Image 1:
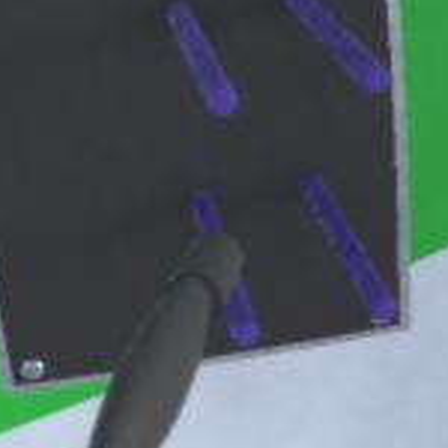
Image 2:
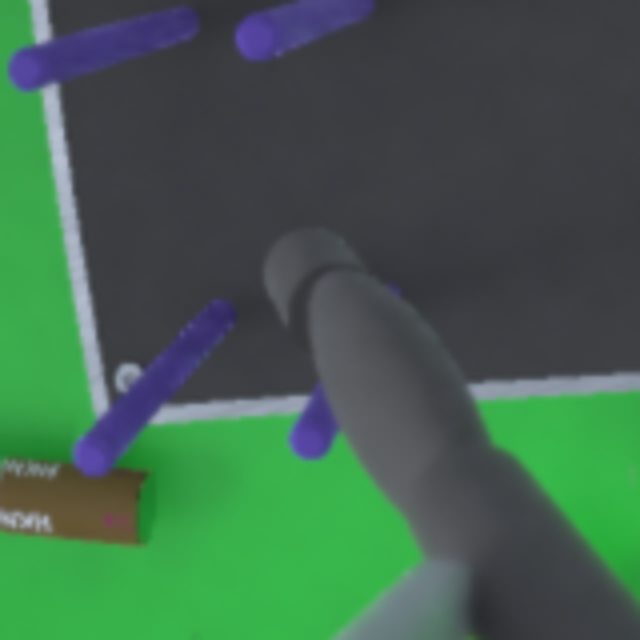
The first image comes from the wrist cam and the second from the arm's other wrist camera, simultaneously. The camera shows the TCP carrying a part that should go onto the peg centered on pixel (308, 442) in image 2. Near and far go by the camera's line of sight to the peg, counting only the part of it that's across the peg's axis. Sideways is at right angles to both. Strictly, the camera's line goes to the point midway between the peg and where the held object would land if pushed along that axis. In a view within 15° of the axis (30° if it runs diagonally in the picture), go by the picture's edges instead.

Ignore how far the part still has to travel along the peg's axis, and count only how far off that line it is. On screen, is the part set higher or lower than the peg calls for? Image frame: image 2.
higher
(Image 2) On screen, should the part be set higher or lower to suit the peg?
lower
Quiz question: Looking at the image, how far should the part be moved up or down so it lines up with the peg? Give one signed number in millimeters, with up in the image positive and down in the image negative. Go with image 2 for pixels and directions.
-22 mm
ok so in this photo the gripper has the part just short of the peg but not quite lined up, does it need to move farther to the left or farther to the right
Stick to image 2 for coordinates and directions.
farther to the left
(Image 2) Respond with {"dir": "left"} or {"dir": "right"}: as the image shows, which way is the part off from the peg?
{"dir": "right"}
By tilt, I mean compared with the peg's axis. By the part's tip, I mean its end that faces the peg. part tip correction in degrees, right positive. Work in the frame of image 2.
20.7
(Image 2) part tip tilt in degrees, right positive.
-20.7
